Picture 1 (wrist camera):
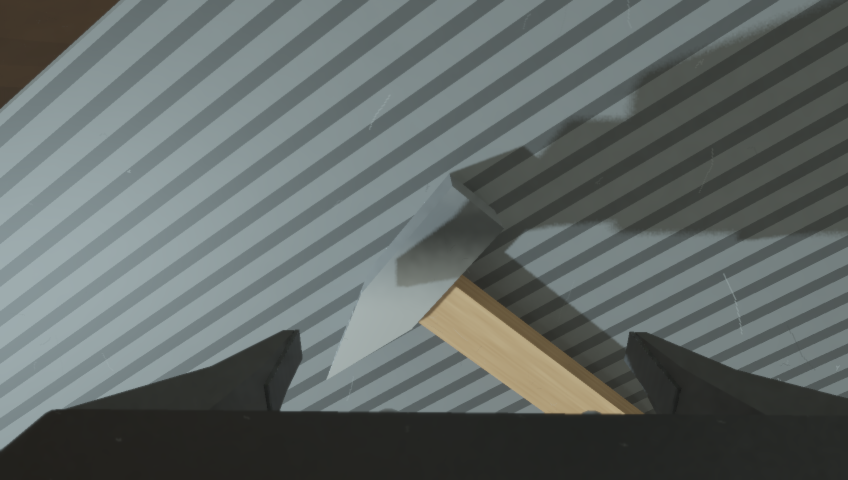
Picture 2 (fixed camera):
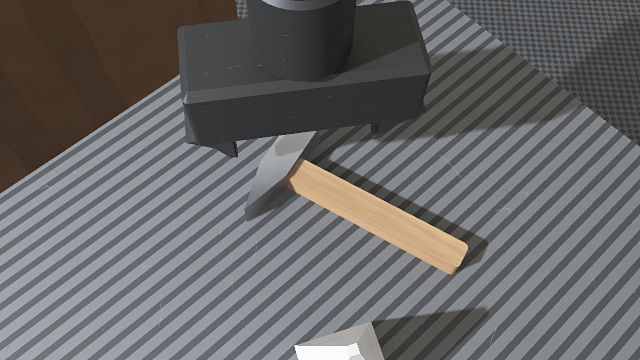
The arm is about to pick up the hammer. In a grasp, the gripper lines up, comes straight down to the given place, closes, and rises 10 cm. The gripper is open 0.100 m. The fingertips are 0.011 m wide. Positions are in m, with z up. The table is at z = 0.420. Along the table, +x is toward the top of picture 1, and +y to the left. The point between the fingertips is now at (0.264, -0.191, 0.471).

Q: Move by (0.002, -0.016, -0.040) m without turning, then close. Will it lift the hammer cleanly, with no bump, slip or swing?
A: No.

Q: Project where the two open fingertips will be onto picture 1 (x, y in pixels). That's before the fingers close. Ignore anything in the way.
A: (370, 281) and (623, 282)

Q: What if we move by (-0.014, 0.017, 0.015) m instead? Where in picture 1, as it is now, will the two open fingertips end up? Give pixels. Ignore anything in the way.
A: (231, 413) and (579, 417)
